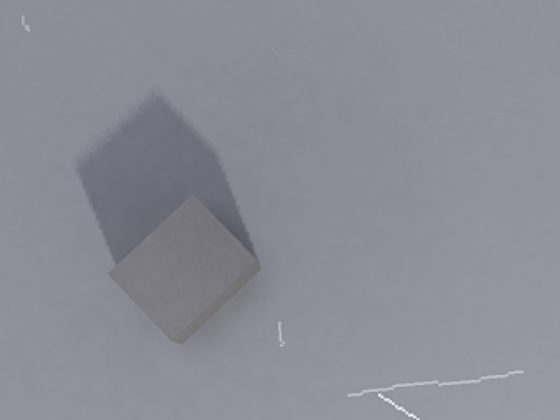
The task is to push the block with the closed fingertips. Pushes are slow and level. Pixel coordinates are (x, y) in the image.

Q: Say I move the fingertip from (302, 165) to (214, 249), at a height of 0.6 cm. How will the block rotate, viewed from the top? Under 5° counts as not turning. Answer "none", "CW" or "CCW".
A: none
